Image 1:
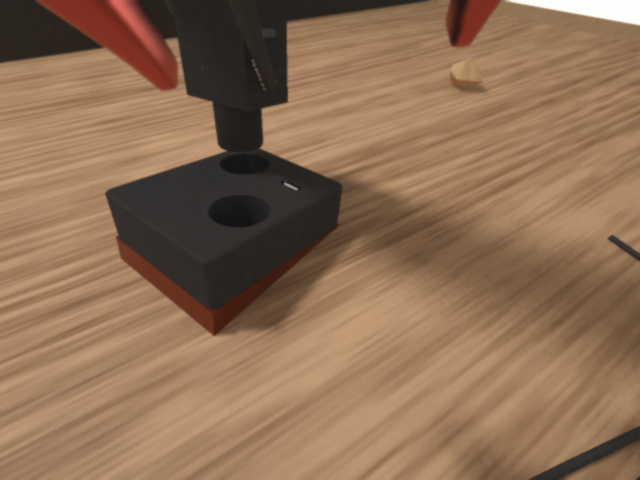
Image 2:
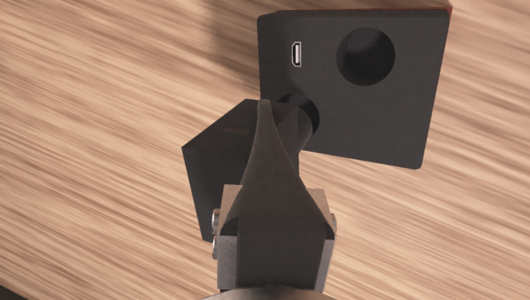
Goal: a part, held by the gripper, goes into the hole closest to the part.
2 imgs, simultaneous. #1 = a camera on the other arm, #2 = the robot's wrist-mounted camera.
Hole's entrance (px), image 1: (244, 163)
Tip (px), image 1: (241, 144)
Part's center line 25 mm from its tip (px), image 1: (237, 106)
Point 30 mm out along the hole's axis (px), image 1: (242, 121)
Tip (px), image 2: (291, 125)
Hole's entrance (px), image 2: (296, 116)
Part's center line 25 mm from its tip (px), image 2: (276, 142)
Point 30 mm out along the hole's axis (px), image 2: (279, 132)
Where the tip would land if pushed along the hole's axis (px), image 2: (299, 117)
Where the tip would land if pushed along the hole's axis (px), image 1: (242, 164)

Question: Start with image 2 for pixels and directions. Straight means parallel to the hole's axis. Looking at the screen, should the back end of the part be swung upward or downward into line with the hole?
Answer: upward

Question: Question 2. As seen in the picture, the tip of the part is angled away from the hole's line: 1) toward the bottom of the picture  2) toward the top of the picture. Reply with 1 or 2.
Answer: 2
